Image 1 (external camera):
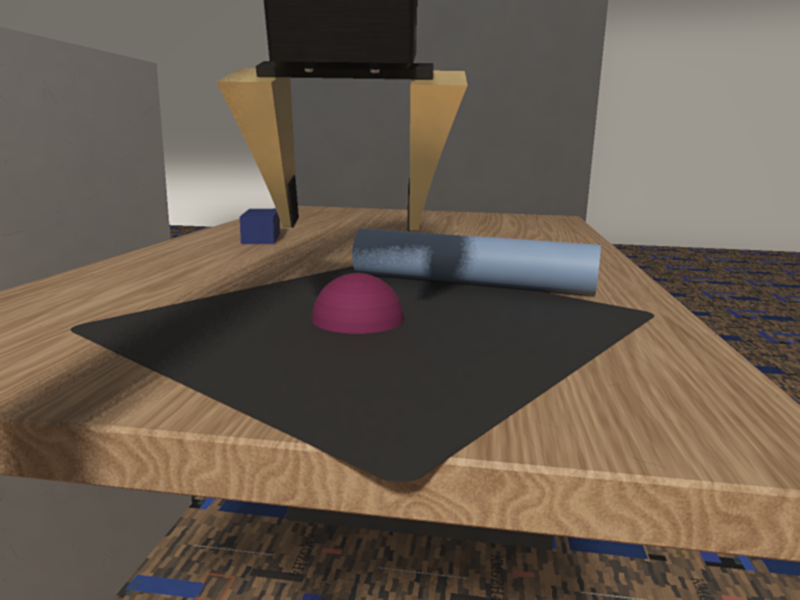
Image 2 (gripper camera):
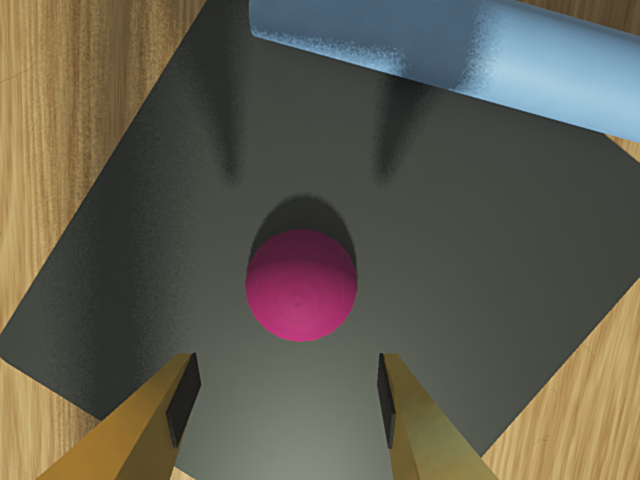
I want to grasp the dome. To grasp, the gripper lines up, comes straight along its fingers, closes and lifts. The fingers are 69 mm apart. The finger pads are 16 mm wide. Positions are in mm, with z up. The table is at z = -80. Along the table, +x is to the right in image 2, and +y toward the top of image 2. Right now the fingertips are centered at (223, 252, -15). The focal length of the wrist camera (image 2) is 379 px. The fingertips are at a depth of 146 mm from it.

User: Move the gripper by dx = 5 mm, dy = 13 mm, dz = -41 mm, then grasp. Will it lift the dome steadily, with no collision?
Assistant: No

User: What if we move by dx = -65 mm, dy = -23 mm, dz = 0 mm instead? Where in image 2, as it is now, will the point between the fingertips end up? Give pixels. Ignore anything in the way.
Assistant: (125, 422)

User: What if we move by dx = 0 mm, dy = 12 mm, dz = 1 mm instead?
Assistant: (287, 340)

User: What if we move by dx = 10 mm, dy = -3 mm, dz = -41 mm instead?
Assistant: (315, 333)

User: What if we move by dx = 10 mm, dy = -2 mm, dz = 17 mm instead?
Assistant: (314, 398)
